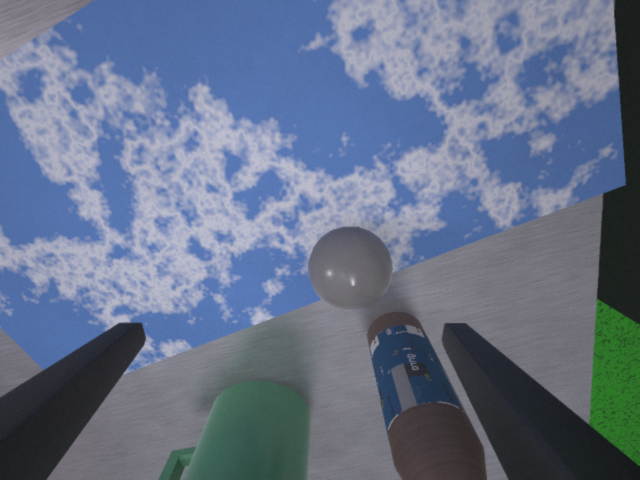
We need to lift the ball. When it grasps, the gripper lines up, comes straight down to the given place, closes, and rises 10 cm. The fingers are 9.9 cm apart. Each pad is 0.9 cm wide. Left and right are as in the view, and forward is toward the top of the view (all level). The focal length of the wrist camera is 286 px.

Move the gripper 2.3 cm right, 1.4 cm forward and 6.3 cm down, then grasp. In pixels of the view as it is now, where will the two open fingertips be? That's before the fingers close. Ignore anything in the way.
(252, 230) and (443, 229)

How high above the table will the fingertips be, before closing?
3.3 cm

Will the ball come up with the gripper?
No.
